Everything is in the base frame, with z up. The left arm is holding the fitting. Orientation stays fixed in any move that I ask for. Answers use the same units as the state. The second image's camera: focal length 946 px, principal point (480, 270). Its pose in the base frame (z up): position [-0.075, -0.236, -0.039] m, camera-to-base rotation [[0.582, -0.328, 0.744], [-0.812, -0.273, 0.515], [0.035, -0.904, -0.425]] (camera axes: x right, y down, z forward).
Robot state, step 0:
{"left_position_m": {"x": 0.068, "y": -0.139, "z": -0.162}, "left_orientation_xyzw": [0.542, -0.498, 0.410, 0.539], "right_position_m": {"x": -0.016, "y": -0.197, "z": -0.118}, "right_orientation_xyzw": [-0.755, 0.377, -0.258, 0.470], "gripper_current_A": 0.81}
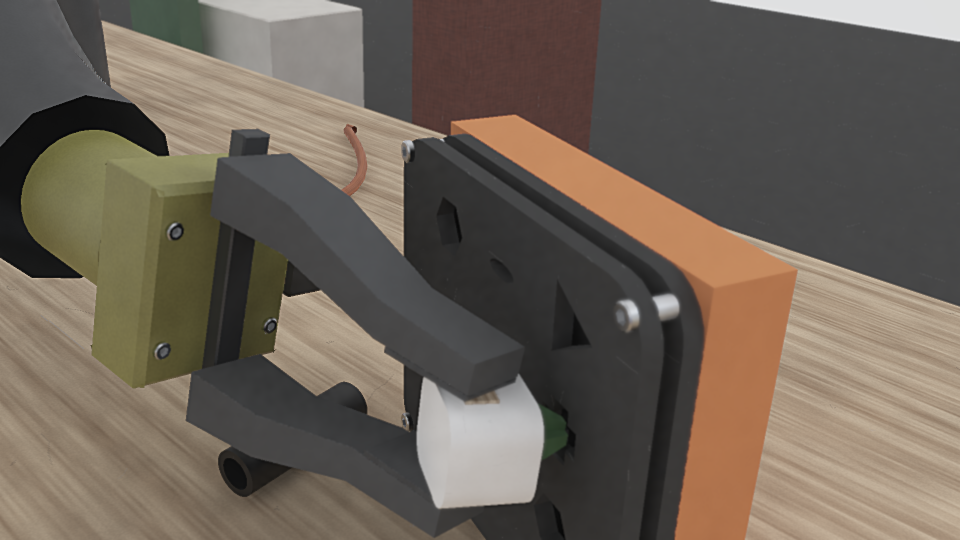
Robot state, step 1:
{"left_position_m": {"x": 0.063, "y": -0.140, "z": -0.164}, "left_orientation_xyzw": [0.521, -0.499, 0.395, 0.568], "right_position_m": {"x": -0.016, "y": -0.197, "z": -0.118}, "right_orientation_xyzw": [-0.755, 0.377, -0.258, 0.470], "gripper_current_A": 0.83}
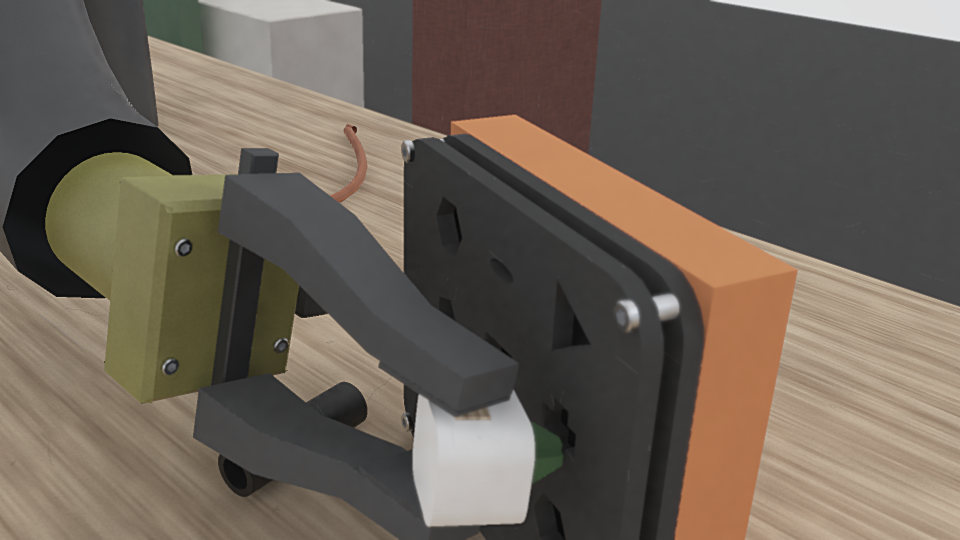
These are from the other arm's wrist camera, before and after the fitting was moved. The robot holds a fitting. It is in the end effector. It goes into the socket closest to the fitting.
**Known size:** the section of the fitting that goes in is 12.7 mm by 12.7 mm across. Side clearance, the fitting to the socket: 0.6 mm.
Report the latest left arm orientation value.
[0.521, -0.499, 0.395, 0.568]
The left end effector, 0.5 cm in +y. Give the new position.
{"x": 0.063, "y": -0.135, "z": -0.164}
